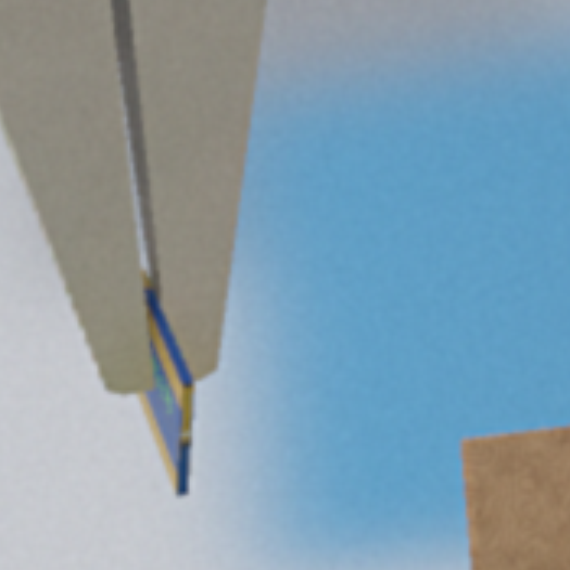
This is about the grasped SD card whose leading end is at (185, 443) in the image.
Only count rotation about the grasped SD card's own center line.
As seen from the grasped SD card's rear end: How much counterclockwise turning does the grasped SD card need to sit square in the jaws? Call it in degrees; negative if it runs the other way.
-4

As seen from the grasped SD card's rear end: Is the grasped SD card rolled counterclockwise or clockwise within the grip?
counterclockwise

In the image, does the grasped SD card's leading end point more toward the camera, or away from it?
toward

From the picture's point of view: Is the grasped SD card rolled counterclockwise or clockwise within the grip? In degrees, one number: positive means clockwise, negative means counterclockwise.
4
